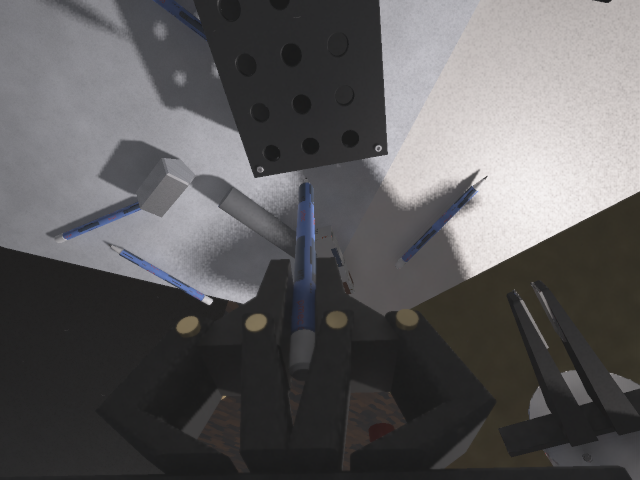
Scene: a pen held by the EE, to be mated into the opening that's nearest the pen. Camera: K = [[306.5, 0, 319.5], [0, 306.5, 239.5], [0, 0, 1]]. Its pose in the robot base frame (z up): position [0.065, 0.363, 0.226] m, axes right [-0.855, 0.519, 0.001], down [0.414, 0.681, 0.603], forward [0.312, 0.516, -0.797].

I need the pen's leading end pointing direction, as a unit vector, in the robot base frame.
[0.04, 0.01, -1.00]

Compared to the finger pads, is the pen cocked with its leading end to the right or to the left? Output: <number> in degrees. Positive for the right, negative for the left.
-1.9

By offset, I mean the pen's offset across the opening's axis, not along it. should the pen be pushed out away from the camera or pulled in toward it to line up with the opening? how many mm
pulled in toward the camera, 7.2 mm

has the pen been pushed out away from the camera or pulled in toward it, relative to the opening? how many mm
pushed out away from the camera, 7.2 mm

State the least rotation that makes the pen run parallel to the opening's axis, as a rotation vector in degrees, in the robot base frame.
[-1, 3, 0]

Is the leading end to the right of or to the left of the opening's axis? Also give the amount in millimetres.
left, 0.9 mm

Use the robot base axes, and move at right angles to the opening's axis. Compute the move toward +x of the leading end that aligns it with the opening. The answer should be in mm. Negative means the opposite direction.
-5.0

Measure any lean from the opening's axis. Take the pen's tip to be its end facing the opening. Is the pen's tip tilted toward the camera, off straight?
No.

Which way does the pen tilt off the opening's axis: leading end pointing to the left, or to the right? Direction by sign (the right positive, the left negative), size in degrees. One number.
-1.6

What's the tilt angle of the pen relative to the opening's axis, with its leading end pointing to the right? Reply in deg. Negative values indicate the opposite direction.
-1.6

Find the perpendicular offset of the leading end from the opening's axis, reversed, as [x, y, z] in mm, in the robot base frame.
[-5.0, -5.3, 0.0]

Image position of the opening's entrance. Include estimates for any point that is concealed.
x=310, y=146

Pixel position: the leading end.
x=306, y=178

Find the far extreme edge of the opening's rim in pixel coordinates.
x=309, y=154

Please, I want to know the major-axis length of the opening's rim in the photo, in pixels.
17 px

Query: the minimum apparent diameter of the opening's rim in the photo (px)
16 px

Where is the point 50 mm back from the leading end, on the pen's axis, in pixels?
x=305, y=230

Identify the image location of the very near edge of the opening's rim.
x=310, y=138

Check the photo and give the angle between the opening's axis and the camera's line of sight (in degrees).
20.2°

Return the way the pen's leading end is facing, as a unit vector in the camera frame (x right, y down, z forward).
[-0.03, -0.58, 0.82]

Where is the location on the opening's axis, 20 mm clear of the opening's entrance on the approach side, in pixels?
x=309, y=159

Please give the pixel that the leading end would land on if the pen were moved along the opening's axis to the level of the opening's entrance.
x=307, y=158
